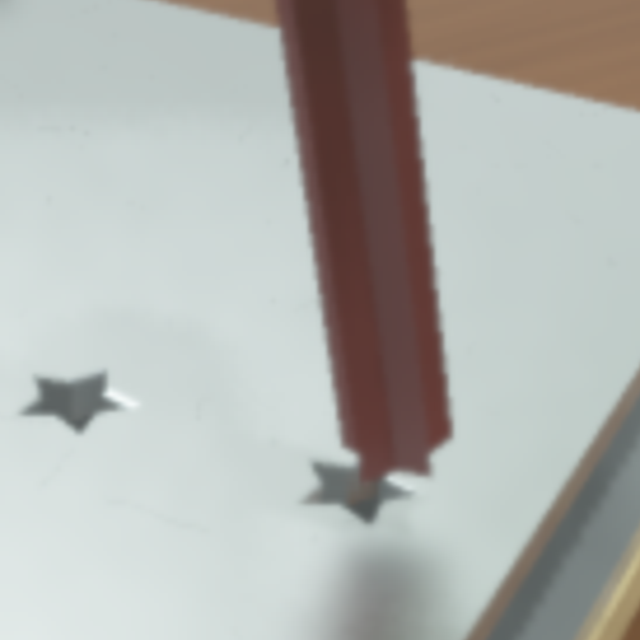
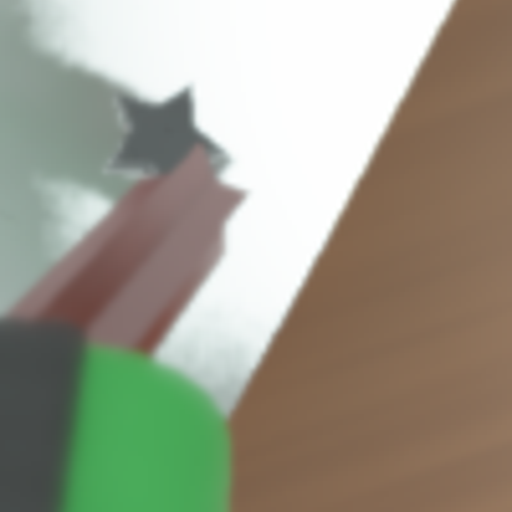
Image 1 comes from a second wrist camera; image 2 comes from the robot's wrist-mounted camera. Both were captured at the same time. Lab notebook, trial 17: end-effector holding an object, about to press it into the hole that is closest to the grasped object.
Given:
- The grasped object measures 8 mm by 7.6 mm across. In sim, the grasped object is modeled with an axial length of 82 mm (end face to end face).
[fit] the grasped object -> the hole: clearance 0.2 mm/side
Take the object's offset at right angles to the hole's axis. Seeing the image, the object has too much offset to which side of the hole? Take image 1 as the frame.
The right

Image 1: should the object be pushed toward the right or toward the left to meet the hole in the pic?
toward the left

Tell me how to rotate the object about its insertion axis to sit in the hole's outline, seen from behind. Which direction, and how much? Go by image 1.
Clockwise, 23 degrees

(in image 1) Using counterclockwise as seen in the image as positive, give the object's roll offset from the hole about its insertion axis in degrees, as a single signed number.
23

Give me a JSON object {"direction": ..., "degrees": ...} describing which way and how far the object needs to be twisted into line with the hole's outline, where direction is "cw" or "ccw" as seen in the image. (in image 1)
{"direction": "cw", "degrees": 23}

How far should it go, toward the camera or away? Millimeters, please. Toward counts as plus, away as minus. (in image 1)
-2.8 mm

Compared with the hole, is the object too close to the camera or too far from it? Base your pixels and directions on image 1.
Too close

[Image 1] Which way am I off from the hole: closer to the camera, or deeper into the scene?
Closer to the camera.

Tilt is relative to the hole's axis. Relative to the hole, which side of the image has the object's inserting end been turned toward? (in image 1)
Right

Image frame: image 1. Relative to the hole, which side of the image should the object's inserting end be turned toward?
Left

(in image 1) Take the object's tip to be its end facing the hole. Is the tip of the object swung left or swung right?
It's swung right.
